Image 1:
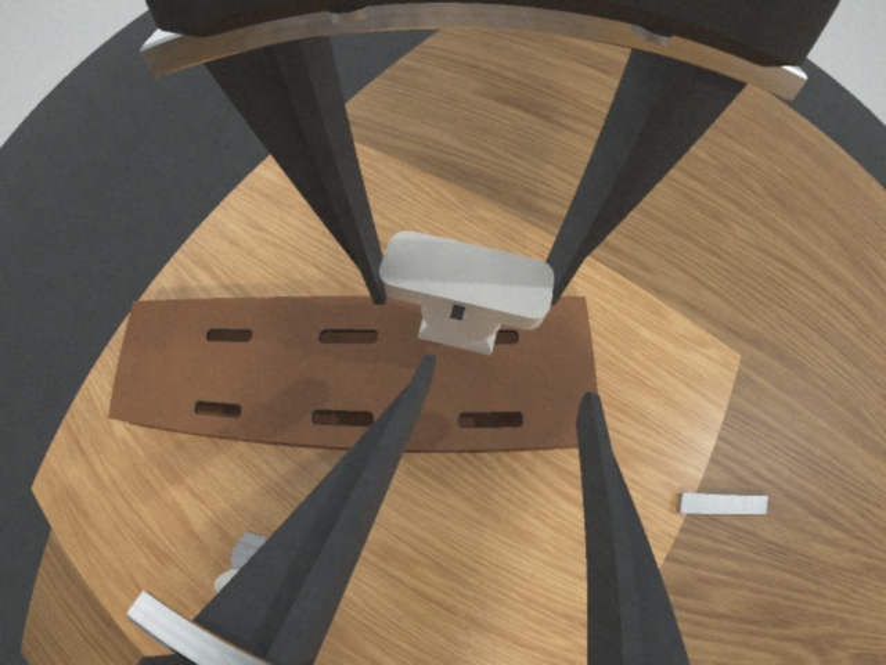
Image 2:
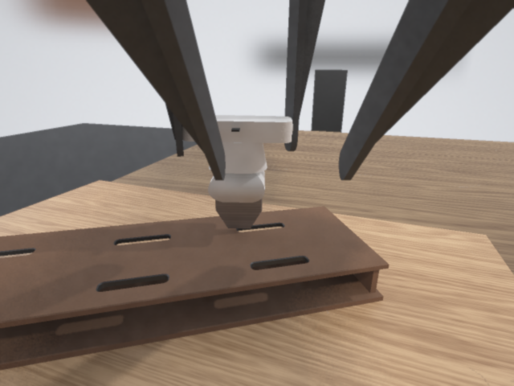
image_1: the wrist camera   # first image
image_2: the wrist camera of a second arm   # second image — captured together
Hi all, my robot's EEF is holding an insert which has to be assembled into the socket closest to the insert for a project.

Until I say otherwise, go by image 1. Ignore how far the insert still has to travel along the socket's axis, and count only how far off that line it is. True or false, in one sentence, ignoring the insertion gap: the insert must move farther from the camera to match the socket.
True, it must move farther from the camera.
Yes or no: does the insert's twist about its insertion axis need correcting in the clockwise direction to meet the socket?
No
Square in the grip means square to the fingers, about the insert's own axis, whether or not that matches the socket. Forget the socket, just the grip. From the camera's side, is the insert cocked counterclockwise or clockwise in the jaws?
clockwise
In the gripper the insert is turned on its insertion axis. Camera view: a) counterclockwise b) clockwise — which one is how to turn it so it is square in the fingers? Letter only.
a
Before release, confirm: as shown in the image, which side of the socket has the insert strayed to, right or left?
Left
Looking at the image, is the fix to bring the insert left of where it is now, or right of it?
The fix is to bring it right.
